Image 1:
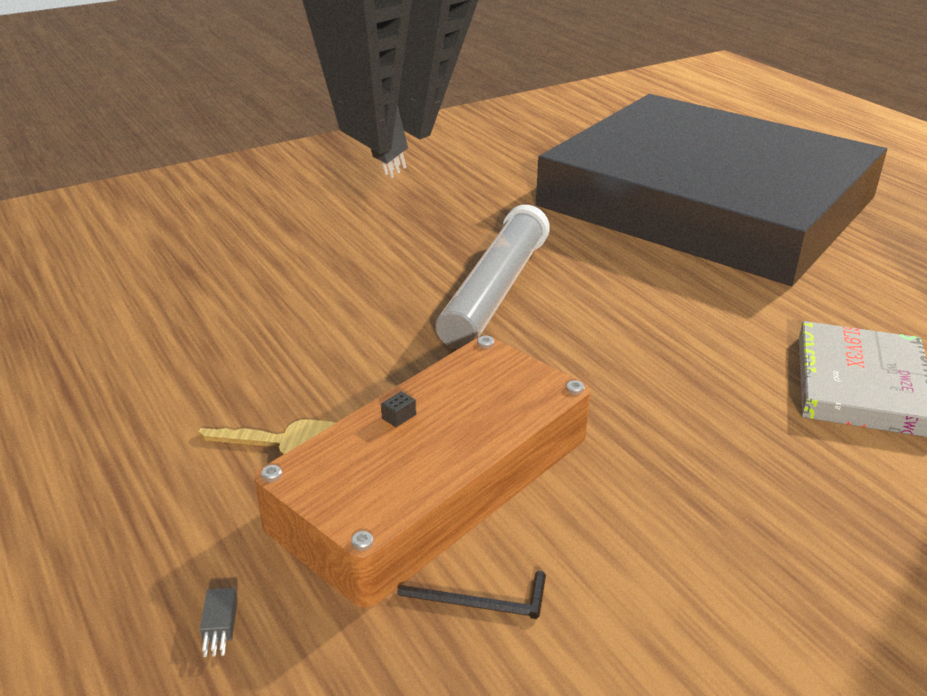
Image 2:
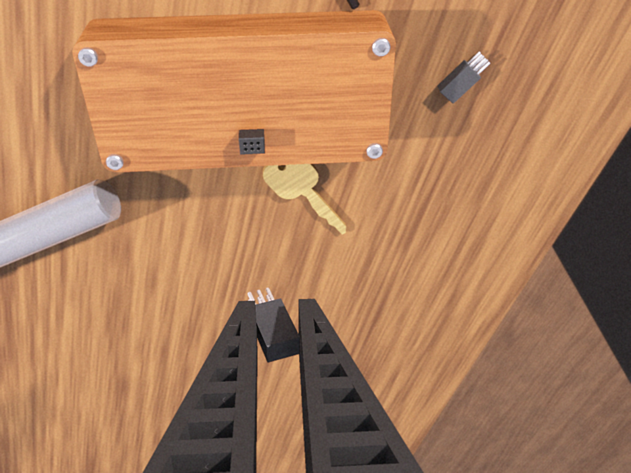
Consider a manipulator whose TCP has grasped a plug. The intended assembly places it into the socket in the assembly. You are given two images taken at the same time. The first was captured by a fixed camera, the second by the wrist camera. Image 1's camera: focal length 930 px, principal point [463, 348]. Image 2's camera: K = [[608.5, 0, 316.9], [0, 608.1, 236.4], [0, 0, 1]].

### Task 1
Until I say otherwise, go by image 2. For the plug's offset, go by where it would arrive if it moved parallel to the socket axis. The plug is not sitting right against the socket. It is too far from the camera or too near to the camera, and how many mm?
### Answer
Too near to the camera, by 7.1 mm.
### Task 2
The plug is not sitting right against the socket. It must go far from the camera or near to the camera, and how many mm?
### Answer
Far from the camera, by 7.1 mm.
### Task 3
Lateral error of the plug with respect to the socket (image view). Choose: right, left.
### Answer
Right
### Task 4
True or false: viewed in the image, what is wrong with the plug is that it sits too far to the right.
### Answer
True
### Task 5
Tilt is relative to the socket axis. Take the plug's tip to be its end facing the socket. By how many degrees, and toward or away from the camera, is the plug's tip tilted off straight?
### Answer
4 degrees, away from the camera.
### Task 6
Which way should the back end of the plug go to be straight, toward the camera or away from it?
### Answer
Away from the camera, by 4°.
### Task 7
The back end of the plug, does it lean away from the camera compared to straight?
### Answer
No
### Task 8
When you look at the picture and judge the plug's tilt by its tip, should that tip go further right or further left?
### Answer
The tip should go further right.
